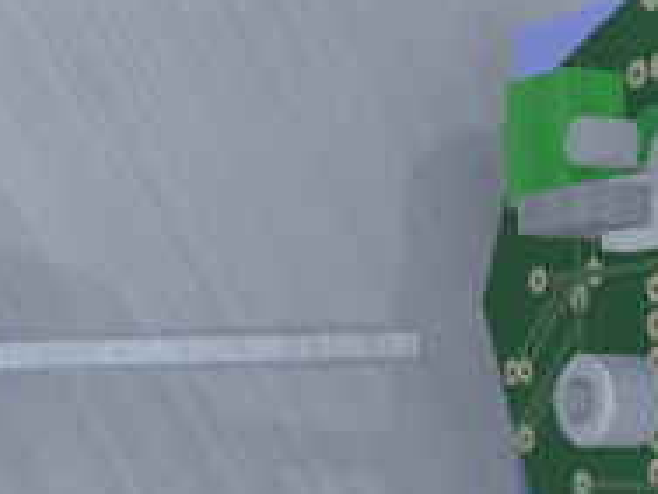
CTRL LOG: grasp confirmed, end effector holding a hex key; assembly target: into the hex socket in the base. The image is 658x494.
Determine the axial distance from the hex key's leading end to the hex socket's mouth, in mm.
9.8 mm

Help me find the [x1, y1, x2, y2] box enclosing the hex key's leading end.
[406, 323, 421, 365]

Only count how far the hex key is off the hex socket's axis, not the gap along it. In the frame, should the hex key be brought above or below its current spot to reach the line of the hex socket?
Below

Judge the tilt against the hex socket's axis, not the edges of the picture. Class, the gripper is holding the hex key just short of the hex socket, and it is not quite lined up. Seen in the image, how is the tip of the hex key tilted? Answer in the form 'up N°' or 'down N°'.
up 3°

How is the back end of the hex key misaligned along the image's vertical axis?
Tilted down

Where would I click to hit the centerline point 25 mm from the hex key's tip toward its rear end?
x=51, y=353

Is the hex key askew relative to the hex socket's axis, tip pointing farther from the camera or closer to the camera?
closer

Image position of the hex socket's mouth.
x=579, y=400

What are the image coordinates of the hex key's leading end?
x=413, y=344

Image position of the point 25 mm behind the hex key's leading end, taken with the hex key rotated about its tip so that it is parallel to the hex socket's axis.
x=72, y=332

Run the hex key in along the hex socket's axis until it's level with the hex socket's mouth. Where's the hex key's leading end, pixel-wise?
x=530, y=347

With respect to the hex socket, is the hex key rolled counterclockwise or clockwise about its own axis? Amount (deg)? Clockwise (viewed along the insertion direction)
Hard to tell from this view: probably between 23 degrees clockwise and 7 degrees counterclockwise. I'd look again from closer, or from another side.

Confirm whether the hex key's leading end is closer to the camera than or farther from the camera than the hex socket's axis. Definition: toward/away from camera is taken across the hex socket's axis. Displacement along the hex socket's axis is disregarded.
farther
